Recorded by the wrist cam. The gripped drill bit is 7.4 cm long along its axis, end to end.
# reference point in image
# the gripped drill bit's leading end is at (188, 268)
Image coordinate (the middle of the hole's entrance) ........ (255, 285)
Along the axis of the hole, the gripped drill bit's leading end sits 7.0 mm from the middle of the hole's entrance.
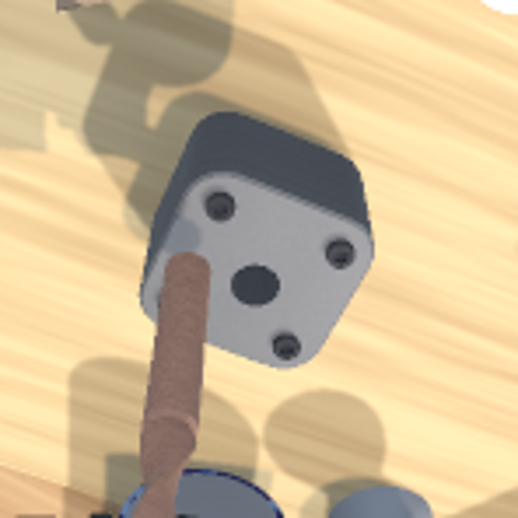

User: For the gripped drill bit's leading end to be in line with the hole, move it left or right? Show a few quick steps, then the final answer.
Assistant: Leading end at (188, 268), hole at (255, 285)
Gap along the axis ≈ 7.0 mm
Pushed straight in, it lands at (191, 243)
Its miss has a component of 66.8 px left
Scale that way ≈ 6.7 px/mm
Offset = 66.8 / 6.7 = 10.0 mm
Final answer: right
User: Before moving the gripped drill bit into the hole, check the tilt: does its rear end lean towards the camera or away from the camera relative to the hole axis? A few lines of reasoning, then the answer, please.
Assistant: If it were straight, the gripped drill bit would be seen about 33° from end-on
It's seen about 35° from end-on
Its rear end leans 35 - 33 = 2° away from the camera, so its leading end points towards the camera
Final answer: away
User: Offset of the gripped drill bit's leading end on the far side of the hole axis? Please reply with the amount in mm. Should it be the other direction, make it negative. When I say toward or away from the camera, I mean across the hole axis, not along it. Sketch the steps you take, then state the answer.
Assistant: Leading end at (188, 268), hole at (255, 285)
Gap along the axis ≈ 7.0 mm
Pushed straight in, it lands at (191, 243)
Its miss has a component of 38.3 px towards the camera
Scale that way ≈ 5.66 px/mm
Offset = 38.3 / 5.66 = 6.8 mm
Final answer: -6.8
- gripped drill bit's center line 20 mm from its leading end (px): (178, 359)
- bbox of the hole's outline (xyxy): [230, 264, 280, 306]
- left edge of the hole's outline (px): (230, 284)
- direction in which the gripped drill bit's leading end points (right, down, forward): [0.12, -0.55, 0.82]
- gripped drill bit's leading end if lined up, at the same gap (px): (254, 312)
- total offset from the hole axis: 12.1 mm
